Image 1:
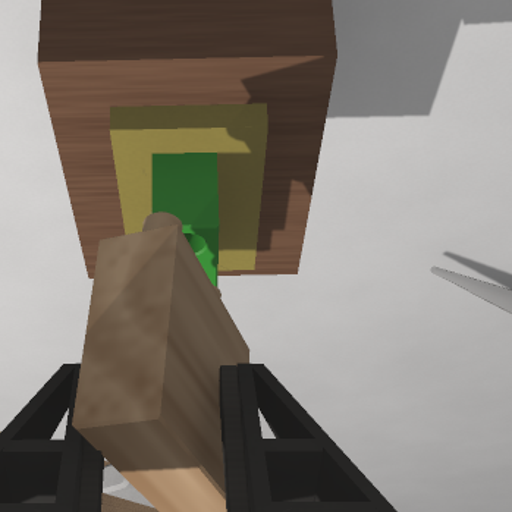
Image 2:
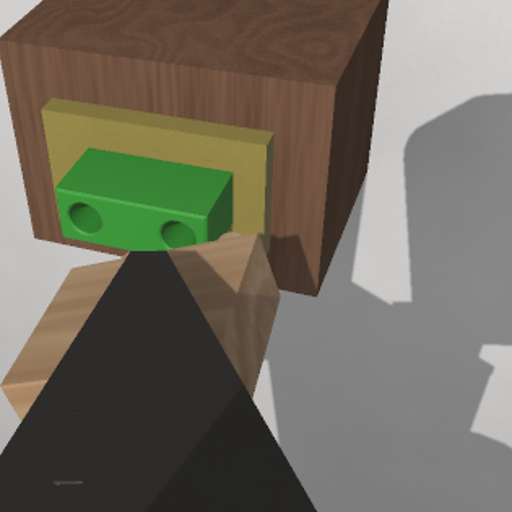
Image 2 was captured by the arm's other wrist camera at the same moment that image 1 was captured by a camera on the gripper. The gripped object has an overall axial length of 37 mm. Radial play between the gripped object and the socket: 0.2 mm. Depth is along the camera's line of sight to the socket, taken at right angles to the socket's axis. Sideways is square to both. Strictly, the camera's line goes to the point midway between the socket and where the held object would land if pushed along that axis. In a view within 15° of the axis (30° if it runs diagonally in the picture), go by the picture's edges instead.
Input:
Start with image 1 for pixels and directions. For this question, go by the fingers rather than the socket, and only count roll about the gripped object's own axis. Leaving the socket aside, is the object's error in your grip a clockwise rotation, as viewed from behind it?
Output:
No
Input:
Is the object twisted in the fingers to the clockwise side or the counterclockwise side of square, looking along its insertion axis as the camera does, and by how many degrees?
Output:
the counterclockwise side, 22 degrees
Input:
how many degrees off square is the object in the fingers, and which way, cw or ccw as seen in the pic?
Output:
22° ccw
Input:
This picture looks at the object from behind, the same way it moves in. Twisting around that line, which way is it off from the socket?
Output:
Counterclockwise.
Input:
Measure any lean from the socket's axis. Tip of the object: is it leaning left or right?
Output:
Right.
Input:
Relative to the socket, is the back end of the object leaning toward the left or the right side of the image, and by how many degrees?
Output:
Toward the left side, 5 degrees
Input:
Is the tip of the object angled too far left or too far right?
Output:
Too far right
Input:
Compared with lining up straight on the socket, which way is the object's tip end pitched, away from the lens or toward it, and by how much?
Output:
Away from the lens, 7°
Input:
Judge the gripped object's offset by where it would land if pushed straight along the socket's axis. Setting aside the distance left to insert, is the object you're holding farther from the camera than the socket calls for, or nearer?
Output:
Nearer
